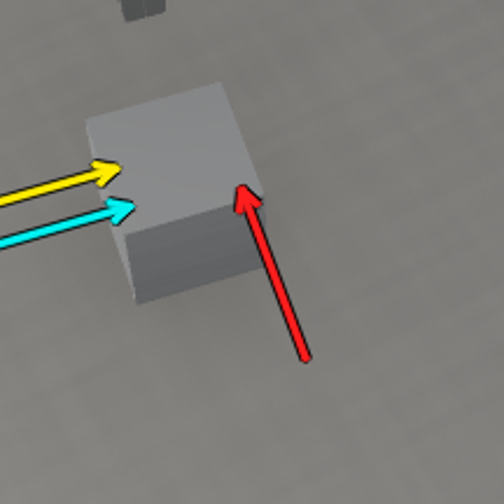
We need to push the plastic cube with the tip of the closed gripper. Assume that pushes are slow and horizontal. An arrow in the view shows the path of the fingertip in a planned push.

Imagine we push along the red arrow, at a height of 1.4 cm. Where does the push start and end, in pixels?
From (305, 358) to (241, 189)

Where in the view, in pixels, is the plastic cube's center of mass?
(178, 194)

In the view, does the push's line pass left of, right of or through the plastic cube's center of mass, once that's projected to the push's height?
Right of it

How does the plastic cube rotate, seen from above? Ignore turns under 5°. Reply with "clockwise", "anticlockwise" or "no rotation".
anticlockwise
